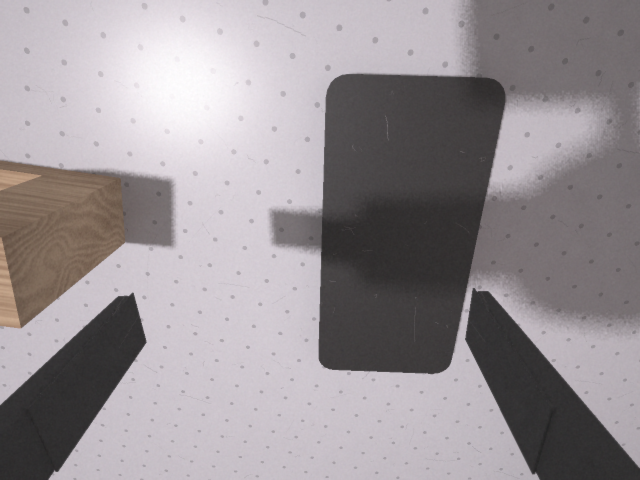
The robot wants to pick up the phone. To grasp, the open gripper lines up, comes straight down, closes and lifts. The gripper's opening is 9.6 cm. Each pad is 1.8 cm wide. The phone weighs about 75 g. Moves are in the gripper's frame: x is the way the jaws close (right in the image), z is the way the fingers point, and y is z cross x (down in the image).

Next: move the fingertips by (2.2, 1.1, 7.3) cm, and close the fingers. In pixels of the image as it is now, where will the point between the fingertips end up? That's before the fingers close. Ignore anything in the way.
(360, 244)

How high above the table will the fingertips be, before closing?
0.5 cm

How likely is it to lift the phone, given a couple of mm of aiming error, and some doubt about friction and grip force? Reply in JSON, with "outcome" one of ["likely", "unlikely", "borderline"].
{"outcome": "unlikely"}

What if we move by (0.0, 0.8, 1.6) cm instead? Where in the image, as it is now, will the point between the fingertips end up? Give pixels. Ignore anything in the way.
(306, 309)

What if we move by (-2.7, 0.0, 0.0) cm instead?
(210, 317)

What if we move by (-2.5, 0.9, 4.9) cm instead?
(253, 267)

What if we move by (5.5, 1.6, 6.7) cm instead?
(432, 259)
